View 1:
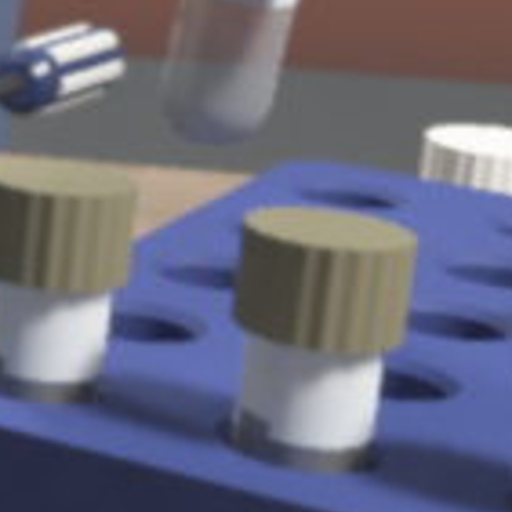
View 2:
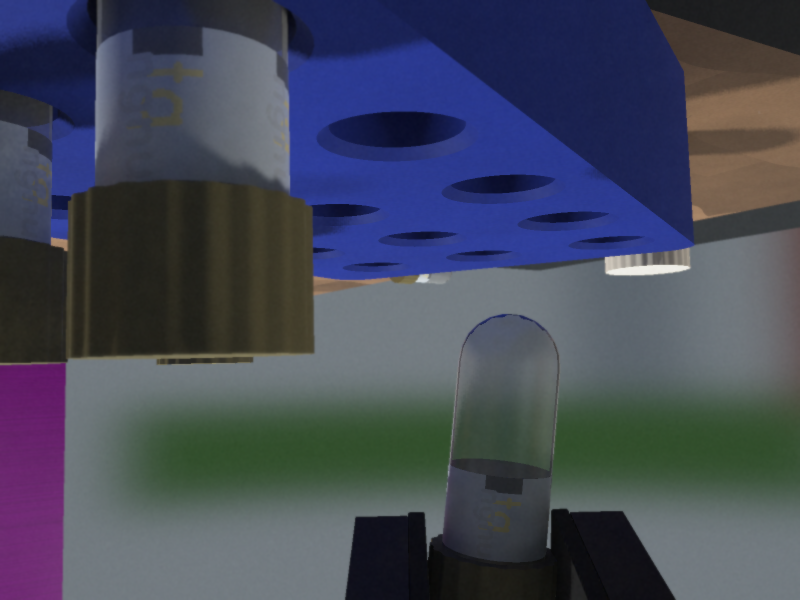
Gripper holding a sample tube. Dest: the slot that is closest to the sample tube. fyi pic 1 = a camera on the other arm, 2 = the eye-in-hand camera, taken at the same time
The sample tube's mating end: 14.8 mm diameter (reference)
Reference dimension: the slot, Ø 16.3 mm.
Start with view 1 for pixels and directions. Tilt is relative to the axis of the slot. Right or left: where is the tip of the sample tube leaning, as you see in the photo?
left

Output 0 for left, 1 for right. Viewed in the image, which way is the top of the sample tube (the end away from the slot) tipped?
1

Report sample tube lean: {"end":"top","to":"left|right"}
{"end":"top","to":"right"}

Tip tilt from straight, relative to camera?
4° away from the camera.

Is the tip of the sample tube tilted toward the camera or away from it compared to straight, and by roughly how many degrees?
Away from the camera, 4°

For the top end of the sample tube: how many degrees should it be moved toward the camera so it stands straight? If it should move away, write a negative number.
-4°

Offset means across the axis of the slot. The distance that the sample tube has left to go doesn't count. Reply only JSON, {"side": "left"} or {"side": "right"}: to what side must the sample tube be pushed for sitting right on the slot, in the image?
{"side": "right"}

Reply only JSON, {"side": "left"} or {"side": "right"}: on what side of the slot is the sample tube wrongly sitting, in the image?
{"side": "left"}

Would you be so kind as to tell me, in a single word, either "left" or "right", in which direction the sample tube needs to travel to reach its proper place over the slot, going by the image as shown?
right

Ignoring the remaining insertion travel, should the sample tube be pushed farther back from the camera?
Yes.
